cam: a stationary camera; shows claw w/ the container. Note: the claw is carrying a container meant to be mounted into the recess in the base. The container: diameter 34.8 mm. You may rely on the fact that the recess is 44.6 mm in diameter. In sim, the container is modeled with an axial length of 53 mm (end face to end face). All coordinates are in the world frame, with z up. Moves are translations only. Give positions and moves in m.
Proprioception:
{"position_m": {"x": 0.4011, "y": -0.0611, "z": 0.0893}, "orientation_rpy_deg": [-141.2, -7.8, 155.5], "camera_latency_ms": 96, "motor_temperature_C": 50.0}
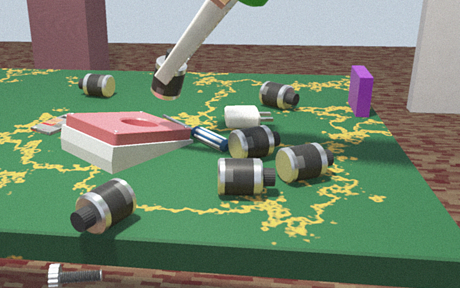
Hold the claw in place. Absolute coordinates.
{"x": 0.4011, "y": -0.0611, "z": 0.0893}
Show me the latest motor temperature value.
50.0 C
